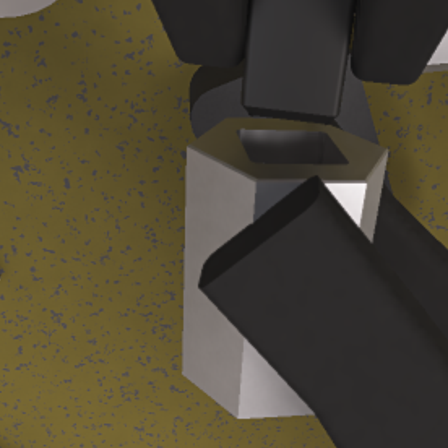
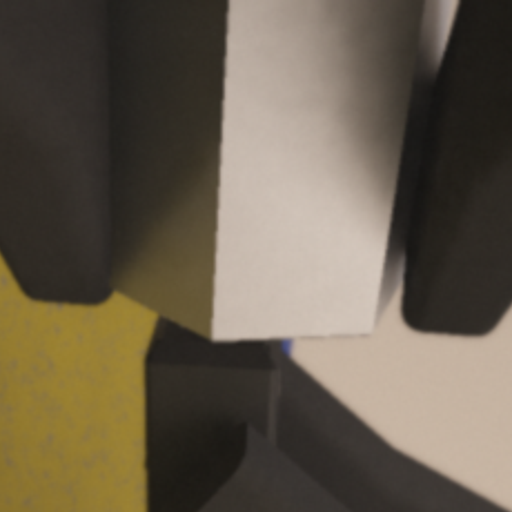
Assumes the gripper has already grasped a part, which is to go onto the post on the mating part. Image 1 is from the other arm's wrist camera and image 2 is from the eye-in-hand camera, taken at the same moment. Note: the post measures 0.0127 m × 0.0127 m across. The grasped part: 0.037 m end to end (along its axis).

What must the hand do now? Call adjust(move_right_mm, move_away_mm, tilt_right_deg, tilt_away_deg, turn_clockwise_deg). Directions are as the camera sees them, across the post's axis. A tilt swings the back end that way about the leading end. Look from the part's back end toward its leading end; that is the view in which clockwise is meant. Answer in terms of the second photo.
adjust(-3.8, 0.9, -1, 1, -13)
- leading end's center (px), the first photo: (290, 146)
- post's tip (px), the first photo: (289, 108)
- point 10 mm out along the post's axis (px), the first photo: (281, 179)
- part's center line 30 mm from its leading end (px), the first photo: (271, 336)
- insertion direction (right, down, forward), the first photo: [0.11, -0.78, -0.61]
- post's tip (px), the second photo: (217, 322)
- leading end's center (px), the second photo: (259, 286)
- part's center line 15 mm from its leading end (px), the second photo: (275, 93)
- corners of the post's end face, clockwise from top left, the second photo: (168, 299), (274, 305), (269, 347), (155, 341)
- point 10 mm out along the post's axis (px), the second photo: (220, 205)
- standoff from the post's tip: 3.7 mm
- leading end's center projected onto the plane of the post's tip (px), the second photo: (257, 328)
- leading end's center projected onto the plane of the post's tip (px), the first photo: (294, 118)
